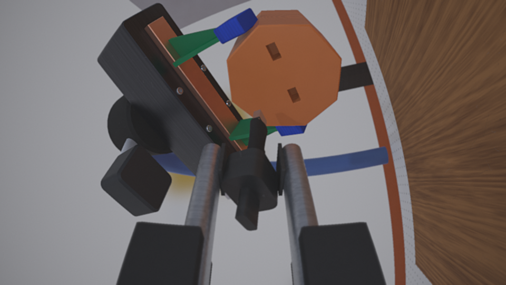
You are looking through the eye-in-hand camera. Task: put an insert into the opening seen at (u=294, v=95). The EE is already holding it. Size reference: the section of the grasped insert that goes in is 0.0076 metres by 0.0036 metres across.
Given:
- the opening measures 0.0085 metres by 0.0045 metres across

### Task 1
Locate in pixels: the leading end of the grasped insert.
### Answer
(260, 116)

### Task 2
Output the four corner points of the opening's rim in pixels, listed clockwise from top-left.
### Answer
(287, 90), (295, 87), (301, 100), (293, 103)

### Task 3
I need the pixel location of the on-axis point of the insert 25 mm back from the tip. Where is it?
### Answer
(255, 150)

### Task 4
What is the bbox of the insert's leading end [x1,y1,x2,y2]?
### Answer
[253, 108, 266, 122]

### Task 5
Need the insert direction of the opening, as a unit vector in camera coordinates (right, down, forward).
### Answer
[0.06, -0.63, 0.77]

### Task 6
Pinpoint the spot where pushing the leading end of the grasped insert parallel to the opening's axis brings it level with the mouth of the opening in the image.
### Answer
(261, 107)

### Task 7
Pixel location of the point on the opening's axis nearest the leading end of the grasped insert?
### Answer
(295, 103)

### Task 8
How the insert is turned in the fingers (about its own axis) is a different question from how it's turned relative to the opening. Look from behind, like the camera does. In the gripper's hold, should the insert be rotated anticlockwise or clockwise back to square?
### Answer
It should be rotated clockwise by 26 degrees.

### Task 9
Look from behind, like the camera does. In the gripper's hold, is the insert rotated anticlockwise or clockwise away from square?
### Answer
It's rotated anticlockwise by 26 degrees.

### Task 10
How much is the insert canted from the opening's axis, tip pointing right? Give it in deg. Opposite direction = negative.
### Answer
2

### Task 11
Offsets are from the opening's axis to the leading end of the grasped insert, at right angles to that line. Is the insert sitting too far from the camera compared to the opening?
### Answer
Yes

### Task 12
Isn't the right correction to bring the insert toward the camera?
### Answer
Yes

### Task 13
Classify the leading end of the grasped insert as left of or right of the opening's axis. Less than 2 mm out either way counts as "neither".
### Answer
left

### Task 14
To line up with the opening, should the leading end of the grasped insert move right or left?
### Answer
right

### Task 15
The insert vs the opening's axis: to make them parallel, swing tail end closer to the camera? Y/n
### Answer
yes

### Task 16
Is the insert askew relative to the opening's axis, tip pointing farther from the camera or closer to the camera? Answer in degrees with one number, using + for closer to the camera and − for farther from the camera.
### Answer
3

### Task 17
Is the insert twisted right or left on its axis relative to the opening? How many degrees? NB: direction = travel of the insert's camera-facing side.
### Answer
1° right
